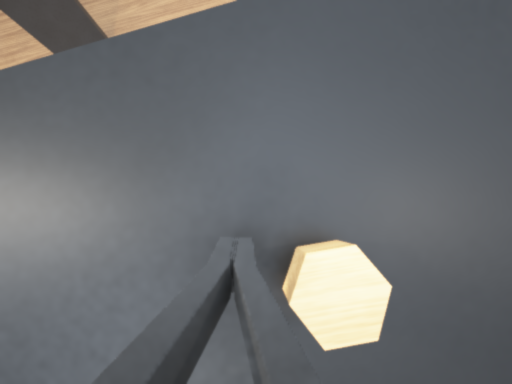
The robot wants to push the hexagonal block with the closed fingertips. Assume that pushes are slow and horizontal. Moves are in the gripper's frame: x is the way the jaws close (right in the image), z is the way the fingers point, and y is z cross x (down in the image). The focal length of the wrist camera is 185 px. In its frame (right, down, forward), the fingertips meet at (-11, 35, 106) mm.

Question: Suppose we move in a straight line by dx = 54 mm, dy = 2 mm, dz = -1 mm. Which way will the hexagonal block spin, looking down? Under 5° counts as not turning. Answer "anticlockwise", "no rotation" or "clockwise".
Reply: clockwise

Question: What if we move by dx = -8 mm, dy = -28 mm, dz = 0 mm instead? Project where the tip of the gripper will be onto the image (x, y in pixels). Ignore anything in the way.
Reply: (221, 208)

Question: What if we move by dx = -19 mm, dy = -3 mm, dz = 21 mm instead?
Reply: (211, 228)

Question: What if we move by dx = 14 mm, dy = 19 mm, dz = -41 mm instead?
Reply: (262, 360)
